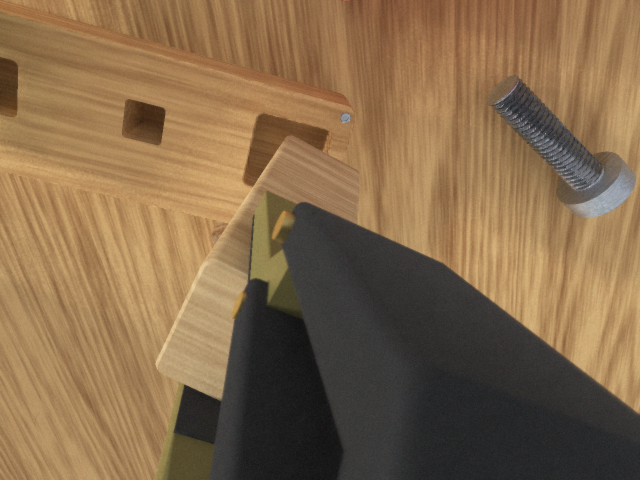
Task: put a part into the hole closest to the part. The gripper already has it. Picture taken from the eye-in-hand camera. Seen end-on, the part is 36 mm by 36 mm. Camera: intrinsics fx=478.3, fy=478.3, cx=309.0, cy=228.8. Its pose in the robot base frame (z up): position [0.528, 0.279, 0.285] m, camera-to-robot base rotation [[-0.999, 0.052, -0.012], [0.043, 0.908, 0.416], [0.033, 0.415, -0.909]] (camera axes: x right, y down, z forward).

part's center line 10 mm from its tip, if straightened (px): (307, 195)
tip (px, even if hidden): (306, 187)

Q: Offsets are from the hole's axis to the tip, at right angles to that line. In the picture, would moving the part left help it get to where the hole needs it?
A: Yes
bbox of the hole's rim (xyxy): [241, 112, 333, 201]
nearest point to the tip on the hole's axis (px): (286, 182)
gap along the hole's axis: 37 mm
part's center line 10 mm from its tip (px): (303, 195)

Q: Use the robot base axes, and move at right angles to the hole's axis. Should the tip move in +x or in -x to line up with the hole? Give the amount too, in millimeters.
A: 9 mm +x

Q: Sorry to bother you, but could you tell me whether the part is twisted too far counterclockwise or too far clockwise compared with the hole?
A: Clockwise

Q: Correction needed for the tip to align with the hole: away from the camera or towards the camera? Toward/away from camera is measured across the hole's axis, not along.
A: towards

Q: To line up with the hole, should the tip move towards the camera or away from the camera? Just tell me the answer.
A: towards

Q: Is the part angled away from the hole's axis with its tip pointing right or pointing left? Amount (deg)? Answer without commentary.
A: 8° right
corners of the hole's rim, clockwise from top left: (258, 112), (333, 132), (313, 201), (241, 184)
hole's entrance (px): (286, 158)

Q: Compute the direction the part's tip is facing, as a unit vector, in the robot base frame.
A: [-0.14, 0.01, -0.99]

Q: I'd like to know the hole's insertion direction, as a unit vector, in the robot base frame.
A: [0.00, 0.00, -1.00]

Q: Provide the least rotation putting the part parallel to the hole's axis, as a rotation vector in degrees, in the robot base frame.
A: [0, -8, 0]
